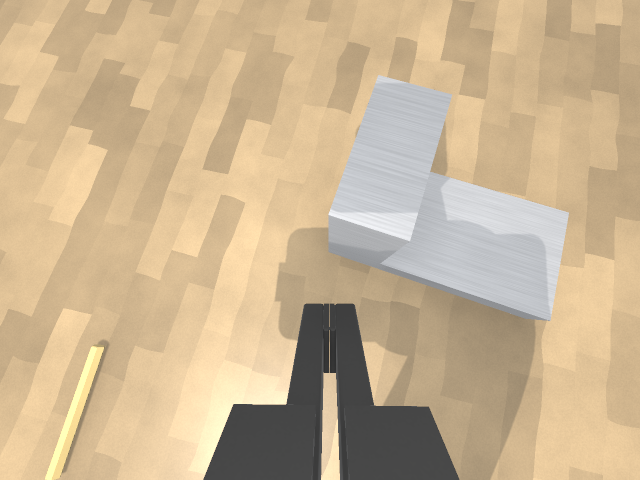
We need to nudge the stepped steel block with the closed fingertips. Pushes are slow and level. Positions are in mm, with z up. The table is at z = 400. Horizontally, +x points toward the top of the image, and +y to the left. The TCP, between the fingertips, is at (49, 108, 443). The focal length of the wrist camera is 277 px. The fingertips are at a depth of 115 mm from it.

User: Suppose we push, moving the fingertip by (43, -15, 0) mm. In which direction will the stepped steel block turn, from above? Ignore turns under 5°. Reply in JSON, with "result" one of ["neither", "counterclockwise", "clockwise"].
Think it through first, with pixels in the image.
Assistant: The push goes from (329, 322) to (361, 222).
In the image, it goes mostly up.
The center of mass is at (418, 214). Projected to the push's height, it's at (430, 202).
The push's line passes left of the center of mass.
Pushing up, left of the center of mass, turns it clockwise.
Answer: {"result": "clockwise"}

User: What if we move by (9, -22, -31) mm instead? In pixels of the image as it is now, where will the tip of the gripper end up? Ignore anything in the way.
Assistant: (371, 300)

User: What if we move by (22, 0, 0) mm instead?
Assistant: (329, 269)

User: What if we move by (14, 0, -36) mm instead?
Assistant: (329, 291)

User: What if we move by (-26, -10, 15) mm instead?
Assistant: (360, 403)

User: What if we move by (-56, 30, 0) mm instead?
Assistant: (250, 478)

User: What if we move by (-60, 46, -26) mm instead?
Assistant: (231, 453)

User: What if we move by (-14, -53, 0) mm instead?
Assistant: (462, 359)

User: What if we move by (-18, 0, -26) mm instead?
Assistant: (330, 356)
